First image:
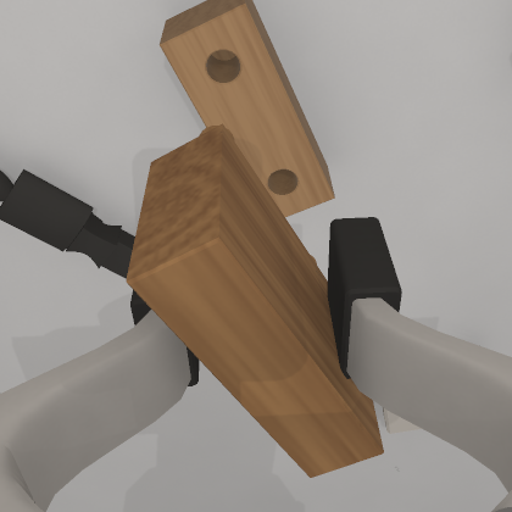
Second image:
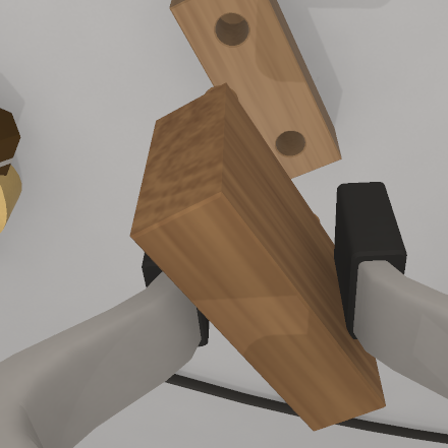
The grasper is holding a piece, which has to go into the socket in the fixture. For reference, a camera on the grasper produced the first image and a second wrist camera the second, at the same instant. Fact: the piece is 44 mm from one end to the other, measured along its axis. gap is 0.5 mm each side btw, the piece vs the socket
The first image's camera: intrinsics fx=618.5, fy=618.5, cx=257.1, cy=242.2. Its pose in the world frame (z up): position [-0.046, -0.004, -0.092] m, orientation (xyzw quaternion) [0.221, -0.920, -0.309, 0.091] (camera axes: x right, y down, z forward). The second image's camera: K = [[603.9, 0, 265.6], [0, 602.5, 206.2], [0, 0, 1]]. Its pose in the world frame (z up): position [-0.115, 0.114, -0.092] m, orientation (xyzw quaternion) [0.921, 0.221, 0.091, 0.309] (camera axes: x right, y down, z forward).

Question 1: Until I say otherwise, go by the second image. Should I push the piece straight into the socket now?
No. Turn the piece 5 degrees clockwise, as seen from its rear end. Then push it straight in.
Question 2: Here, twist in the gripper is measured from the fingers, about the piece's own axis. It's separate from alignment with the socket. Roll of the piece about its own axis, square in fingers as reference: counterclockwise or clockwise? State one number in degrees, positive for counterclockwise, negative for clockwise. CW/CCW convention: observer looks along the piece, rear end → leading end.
27
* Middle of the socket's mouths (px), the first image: x=255, y=129
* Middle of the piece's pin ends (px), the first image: x=261, y=206
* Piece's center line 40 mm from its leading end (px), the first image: x=271, y=358
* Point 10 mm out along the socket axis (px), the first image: x=256, y=149
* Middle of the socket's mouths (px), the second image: x=263, y=91
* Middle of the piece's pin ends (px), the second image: x=265, y=165
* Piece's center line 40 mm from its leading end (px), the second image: x=274, y=313
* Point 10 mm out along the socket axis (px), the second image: x=264, y=110
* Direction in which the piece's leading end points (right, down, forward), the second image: [-0.03, -0.61, 0.79]
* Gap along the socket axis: 33.2 mm
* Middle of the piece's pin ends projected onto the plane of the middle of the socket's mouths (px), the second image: x=261, y=90
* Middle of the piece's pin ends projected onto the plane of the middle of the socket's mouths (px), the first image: x=256, y=129
